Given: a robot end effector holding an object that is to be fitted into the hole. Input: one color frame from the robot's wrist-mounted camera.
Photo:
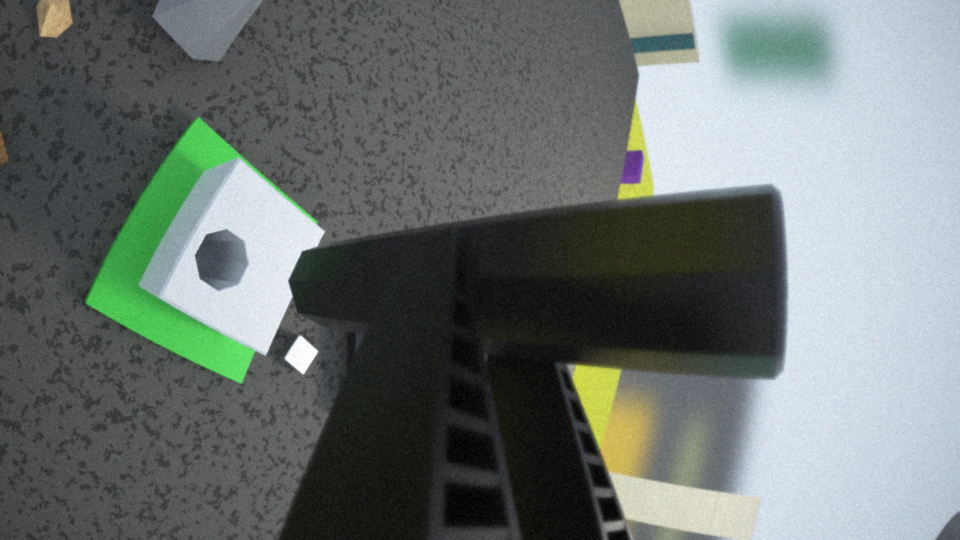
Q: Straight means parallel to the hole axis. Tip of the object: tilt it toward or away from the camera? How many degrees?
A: Toward, 10°
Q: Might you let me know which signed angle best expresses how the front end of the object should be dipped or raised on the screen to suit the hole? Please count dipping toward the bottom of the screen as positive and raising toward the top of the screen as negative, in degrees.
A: -4°
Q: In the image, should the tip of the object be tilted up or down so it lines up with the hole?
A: up
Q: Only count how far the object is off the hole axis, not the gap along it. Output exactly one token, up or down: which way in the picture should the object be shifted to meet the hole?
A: up
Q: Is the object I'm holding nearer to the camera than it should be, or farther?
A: It's nearer than it should be.
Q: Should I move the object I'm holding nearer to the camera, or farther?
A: I should move it farther.
